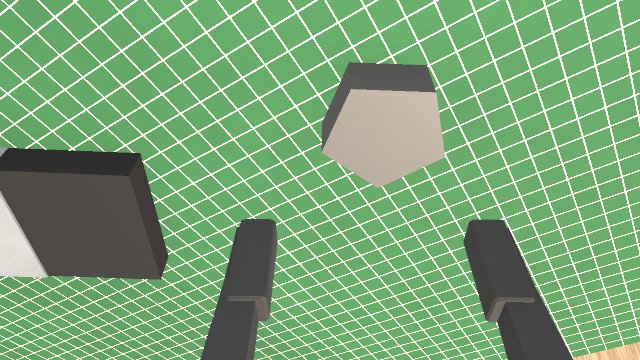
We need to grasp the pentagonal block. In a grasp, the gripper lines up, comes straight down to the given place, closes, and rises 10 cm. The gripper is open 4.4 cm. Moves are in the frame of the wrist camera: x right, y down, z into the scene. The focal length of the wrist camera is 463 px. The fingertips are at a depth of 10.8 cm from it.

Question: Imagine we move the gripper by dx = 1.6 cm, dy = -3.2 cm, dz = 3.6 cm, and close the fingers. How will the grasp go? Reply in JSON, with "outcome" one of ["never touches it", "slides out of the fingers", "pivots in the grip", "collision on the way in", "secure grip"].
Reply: {"outcome": "collision on the way in"}

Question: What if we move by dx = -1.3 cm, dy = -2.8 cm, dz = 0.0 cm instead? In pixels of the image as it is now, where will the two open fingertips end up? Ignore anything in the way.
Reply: (222, 112) and (411, 112)
